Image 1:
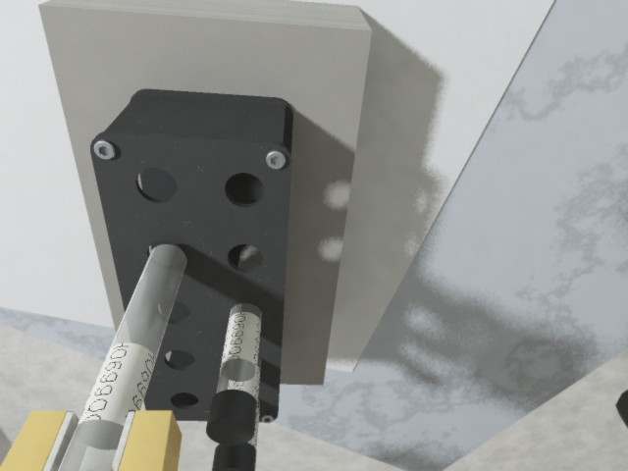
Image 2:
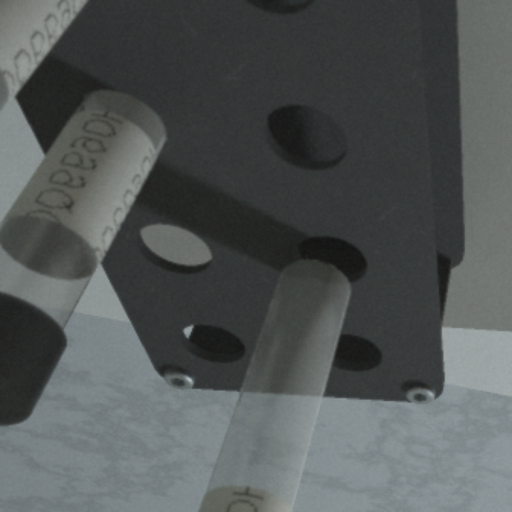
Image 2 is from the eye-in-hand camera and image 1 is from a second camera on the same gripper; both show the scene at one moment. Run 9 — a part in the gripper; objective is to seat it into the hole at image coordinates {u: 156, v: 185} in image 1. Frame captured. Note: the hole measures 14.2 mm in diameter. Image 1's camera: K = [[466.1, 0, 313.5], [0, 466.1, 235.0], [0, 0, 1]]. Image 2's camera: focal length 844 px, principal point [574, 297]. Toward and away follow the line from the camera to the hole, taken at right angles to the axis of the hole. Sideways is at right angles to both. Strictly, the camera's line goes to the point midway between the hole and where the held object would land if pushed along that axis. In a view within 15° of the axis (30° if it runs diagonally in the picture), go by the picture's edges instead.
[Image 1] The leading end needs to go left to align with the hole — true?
yes
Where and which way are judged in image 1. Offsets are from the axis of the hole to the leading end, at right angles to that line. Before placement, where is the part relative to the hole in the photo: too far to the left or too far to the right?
It's too far to the right.
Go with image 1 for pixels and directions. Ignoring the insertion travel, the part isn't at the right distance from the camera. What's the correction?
Bring it closer to the camera.
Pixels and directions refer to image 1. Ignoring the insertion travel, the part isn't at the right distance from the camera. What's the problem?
It's too far from the camera.
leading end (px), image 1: [169, 257]
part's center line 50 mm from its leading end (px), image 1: [130, 361]
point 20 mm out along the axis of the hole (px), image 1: [140, 216]
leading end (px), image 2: [317, 280]
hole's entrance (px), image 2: [350, 353]
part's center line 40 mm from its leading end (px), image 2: [262, 457]
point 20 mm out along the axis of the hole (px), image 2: [332, 428]
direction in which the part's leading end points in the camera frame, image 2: [0.03, -0.76, 0.66]
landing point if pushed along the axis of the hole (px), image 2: [321, 267]
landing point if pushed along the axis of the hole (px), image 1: [171, 251]
